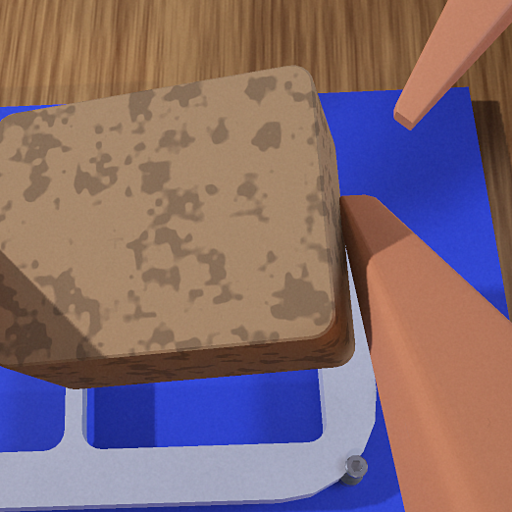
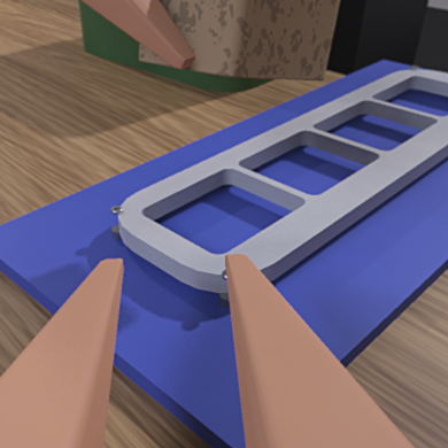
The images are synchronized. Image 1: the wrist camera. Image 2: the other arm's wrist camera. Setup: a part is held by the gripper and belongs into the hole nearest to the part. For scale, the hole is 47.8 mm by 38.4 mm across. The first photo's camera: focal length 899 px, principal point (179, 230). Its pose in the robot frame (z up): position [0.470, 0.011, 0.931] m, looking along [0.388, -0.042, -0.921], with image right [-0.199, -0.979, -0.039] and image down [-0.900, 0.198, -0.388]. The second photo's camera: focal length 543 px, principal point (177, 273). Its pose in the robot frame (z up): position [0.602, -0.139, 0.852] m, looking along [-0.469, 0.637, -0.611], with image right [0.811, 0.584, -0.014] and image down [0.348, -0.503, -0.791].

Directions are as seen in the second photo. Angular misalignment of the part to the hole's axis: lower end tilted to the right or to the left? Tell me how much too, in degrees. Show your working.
Lower end at (233, 71)
10 mm back along its center line: (238, 34)
If it were straight, that would be at (234, 35)
The difference has a component of 3.4 px to the right
At about 3.51 px/mm, that's 3.4 / 3.51 = 1.0 mm
Its back end leans asin(1.0 / 10) = 6° that way, so its lower end points to the left
Final answer: 6° left
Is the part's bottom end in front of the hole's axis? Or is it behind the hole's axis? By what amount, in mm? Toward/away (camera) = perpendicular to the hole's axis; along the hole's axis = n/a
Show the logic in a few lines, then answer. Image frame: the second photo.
The second photo: lower end at (233, 71), hole at (224, 206)
The first photo: lower end at (195, 260), hole at (201, 349)
Let g be the gap along the axis, d the offset away from the second photo's camera, and s the offset to the right in the second photo
s ≈ 0.9 mm
In the second photo it looks 39.8 mm out along the axis: 0.86 g + 0.51 d = 39.8
In the first photo it looks 0.0 mm across the axis (right is positive): -0.78 d - 0.63 s = 0.0
Solving: g = 46.7 mm, d = -0.7 mm
Final answer: 0.7 mm in front
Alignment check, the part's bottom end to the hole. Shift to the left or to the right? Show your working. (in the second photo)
Lower end at (233, 71), hole at (224, 206)
Gap along the axis ≈ 46.7 mm
Pushed straight in, it lands at (226, 207)
Its miss has a component of 2.7 px to the right
Scale that way ≈ 2.87 px/mm
Offset = 2.7 / 2.87 = 0.9 mm
Final answer: left
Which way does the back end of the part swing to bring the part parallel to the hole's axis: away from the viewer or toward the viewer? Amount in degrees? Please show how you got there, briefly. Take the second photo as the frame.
If it were straight, the part would be seen about 73° from end-on
It's seen about 87° from end-on
Its back end leans 87 - 73 = 14° away from the viewer, so its lower end points toward the viewer
Final answer: 14° toward
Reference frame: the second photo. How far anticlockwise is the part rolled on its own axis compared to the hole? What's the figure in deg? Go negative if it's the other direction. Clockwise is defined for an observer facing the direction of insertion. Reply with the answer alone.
0
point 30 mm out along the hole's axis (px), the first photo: (198, 302)
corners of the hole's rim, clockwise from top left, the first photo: (84, 264), (311, 256), (328, 441), (81, 449)
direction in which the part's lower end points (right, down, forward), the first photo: [0.28, 0.29, 0.91]
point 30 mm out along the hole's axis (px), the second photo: (227, 124)
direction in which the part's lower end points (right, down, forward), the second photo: [-0.11, 0.91, 0.41]
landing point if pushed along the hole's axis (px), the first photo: (200, 343)
